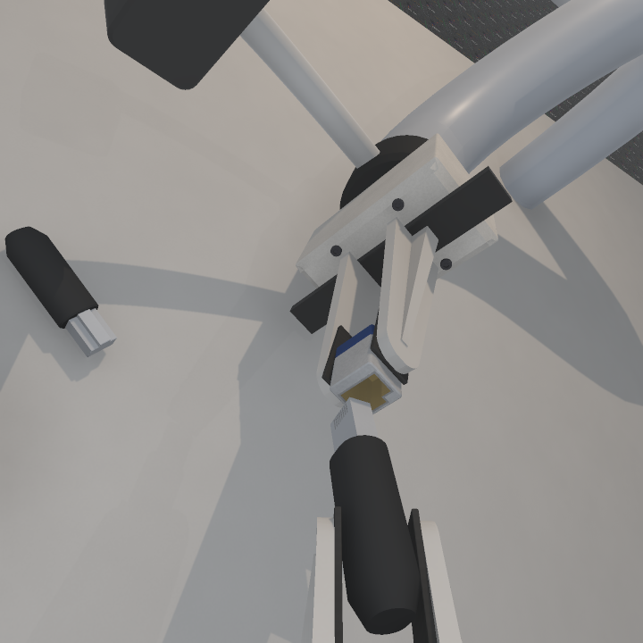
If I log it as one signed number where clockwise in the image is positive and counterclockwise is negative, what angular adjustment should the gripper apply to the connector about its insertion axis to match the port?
22°
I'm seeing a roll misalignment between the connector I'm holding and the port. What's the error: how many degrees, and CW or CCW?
22° CCW
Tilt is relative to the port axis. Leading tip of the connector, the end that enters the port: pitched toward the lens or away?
Toward the lens
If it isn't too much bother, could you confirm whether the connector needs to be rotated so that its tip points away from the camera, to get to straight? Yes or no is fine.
Yes
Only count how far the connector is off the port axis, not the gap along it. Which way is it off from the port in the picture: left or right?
Left
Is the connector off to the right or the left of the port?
It's off to the left.
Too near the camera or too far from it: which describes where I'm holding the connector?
Too far from it.
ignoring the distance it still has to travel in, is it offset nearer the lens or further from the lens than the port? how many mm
further from the lens, 5 mm
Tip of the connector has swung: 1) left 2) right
1
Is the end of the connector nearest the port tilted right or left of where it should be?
left
